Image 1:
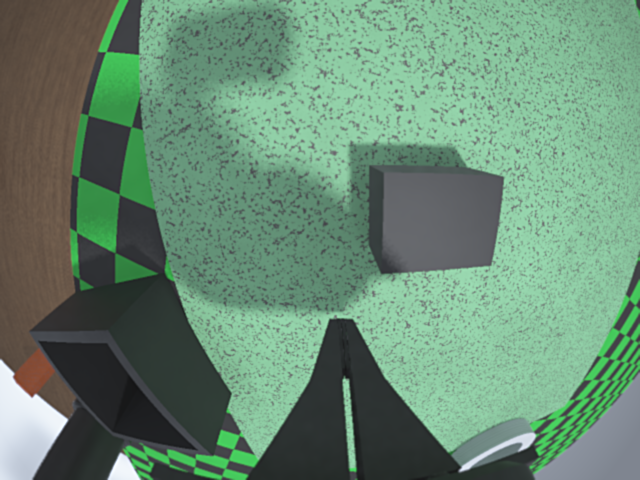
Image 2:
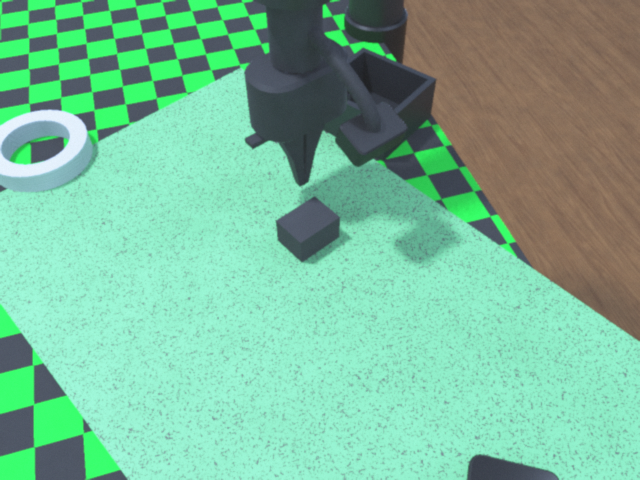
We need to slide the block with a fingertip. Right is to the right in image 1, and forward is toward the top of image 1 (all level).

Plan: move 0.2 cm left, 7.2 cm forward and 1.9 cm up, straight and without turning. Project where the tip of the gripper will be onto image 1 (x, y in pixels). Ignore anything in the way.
(345, 187)

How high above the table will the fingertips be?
3.0 cm

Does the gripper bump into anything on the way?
No.
